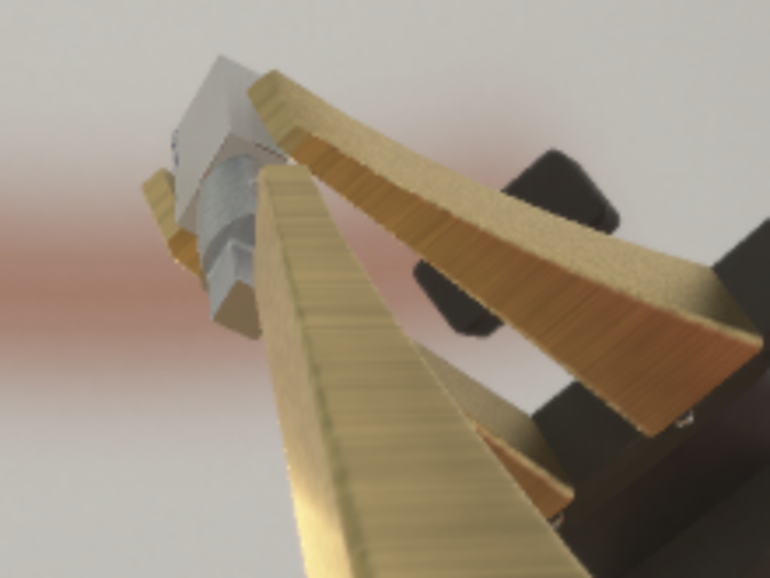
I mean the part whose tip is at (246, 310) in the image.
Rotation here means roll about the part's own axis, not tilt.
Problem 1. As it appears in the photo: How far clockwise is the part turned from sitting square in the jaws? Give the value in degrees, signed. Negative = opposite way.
-17

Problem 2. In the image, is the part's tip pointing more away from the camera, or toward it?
Toward

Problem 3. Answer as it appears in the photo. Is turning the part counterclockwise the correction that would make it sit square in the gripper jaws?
No
